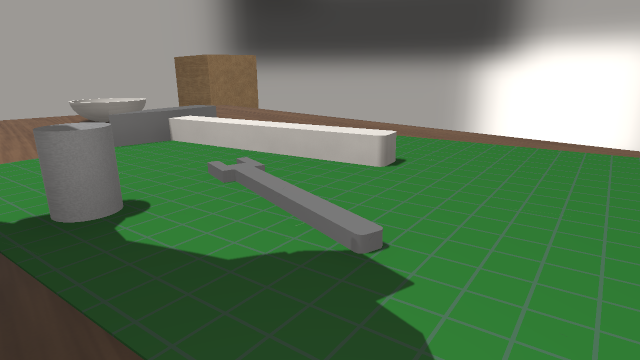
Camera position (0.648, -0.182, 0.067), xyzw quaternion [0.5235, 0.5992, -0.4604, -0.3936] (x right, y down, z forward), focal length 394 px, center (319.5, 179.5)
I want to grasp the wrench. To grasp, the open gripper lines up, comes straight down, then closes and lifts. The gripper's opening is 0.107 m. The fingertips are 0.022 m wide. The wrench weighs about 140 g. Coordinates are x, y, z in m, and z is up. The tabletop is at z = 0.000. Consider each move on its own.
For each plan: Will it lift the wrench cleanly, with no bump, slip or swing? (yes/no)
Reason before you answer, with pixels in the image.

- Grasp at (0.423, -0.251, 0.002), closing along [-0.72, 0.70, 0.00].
Open fingertips: (174, 199) and (330, 168)
Their height above the table: 0.002 m
Way in: clear.
The fingers overlap it by 0.006 m from their tips.
Width at the pads: 0.015 m
Once gripped, the pads press on it head-on.
Weight: about 140 g
Center of mass: (273, 188), 0.022 m horizontally from the middle of where it's gripped
The pads can hold that.
Answer: yes

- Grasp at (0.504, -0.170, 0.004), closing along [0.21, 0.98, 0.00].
Open fingertips: (281, 224) and (565, 262)
Their height above the table: 0.004 m
Way in: clear.
The fingers overlap it by 0.004 m from their tips.
They only catch its edge, so the first finger pushes it aside.
Answer: no

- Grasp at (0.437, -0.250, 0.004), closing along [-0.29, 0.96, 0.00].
Open fingertips: (160, 189) and (348, 180)
Their height above the table: 0.004 m
Way in: clear.
The fingers overlap it by 0.003 m from their tips.
Width at the pads: 0.023 m
Once gripped, the pads press on it head-on.
Weight: about 140 g
Center of mass: (273, 188), 0.008 m horizontally from the middle of where it's gripped
The pads can hold that.
Answer: yes

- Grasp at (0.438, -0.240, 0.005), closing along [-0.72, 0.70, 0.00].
Open fingertips: (178, 205) and (343, 171)
Their height above the table: 0.005 m
Way in: clear.
The fingers overlap it by 0.003 m from their tips.
Width at the pads: 0.014 m
Once gripped, the pads press on it head-on.
Weight: about 140 g
Center of mass: (273, 188), 0.003 m horizontally from the middle of where it's gripped
The pads can hold that.
Answer: yes

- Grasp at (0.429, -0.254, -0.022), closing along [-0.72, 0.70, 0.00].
Open fingertips: (168, 246) and (325, 204)
Their height above the table: -0.022 m
Way in: a finger hits the table at (316, 170).
Answer: no
